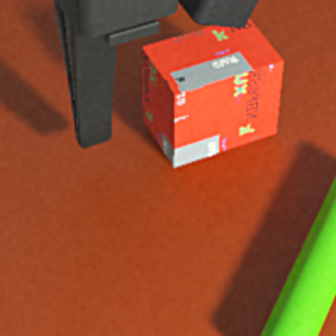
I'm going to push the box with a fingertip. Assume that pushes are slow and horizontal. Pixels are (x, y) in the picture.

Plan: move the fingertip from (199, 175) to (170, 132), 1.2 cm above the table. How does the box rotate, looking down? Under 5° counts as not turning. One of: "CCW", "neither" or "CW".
CW
